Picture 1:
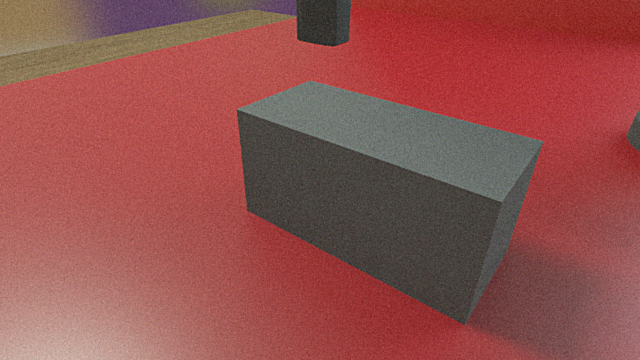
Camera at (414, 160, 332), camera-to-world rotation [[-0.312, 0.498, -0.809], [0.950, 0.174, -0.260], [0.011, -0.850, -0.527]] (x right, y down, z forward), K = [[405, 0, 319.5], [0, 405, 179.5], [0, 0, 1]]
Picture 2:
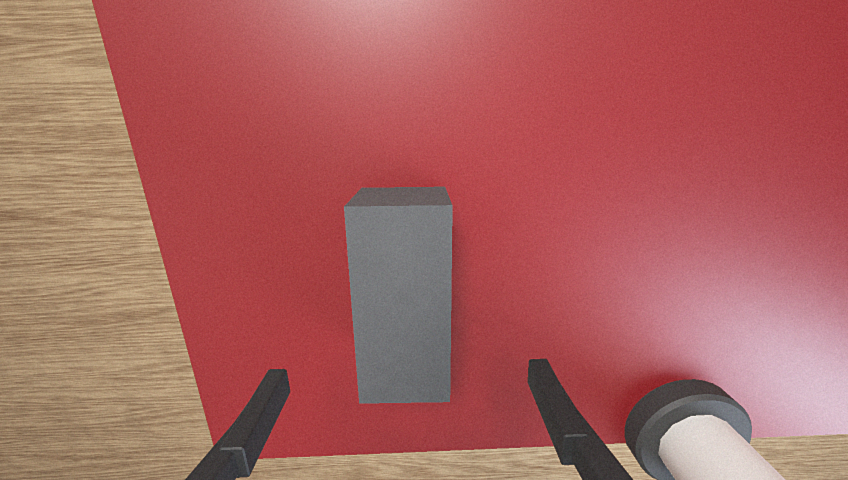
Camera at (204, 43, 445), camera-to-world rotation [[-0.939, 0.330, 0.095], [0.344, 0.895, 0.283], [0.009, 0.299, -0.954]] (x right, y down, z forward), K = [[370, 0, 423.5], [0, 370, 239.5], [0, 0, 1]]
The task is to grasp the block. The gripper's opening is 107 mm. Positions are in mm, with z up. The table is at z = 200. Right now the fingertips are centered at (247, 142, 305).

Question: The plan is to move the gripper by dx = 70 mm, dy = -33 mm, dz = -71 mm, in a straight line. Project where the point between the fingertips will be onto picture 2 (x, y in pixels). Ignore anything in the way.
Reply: (288, 292)

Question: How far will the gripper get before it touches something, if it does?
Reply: About 68 mm
